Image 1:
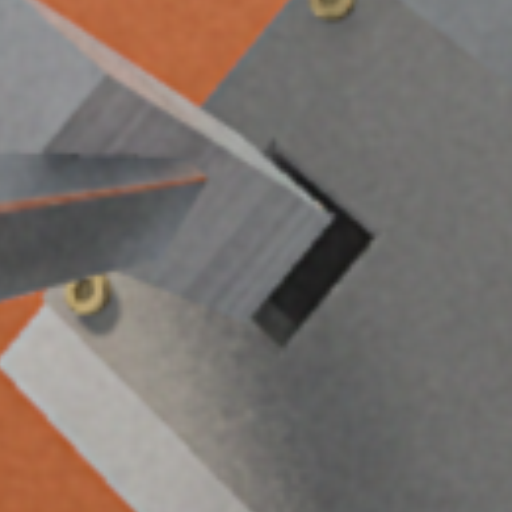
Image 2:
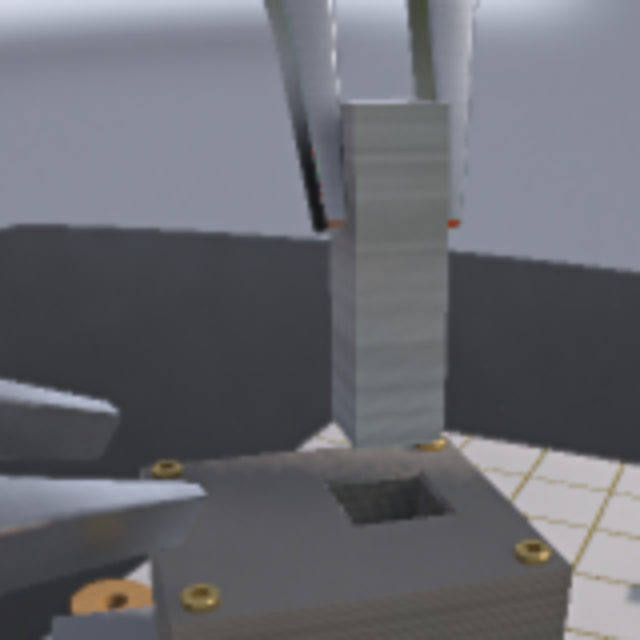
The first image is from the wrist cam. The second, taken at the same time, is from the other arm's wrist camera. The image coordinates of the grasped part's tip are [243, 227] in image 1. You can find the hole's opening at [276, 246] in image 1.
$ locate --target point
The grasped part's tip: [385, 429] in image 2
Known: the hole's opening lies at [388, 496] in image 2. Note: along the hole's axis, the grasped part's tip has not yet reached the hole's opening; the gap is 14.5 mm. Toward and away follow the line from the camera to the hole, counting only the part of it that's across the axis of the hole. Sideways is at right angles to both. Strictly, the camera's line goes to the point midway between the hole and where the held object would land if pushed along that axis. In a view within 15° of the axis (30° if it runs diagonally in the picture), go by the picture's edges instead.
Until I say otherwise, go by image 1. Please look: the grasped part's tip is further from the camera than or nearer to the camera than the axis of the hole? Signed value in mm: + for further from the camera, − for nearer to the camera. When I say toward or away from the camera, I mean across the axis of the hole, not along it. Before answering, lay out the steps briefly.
Image 1: leading end at [243, 227], hole at [276, 246]
Image 2: leading end at [385, 429], hole at [388, 496]
Let g be the gap along the axis, d the offset away from image 1's camera, and s the offset downward in image 1
s ≈ -0.2 mm
In image 1 it looks 4.8 mm out along the axis: 0.4 g + 0.92 d = 4.8
In image 2 it looks 12.8 mm out along the axis: 0.9 g + 0.23 d + 0.37 s = 12.8
Solving: g = 14.6 mm, d = -1.1 mm
Final answer: -1.1

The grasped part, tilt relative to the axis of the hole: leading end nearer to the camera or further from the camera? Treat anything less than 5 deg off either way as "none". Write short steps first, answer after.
If it were straight, the grasped part would be seen about 25° from end-on
It's seen about 25° from end-on
Its back end leans 25 - 25 = 0°
Final answer: none

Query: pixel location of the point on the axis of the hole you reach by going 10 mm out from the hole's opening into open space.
[248, 232]

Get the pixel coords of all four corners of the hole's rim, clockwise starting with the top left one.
[273, 149], [373, 236], [279, 348], [183, 257]

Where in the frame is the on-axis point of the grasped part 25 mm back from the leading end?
[159, 183]

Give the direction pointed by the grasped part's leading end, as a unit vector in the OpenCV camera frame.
[0.32, 0.25, 0.91]

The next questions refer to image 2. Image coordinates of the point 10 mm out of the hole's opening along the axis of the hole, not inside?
[389, 450]

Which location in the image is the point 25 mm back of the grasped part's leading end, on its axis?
[387, 303]

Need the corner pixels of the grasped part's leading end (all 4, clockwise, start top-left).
[332, 418], [412, 410], [442, 441], [355, 451]

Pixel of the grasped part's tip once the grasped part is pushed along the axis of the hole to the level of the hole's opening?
[384, 498]

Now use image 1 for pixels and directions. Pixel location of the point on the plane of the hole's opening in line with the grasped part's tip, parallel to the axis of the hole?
[284, 248]
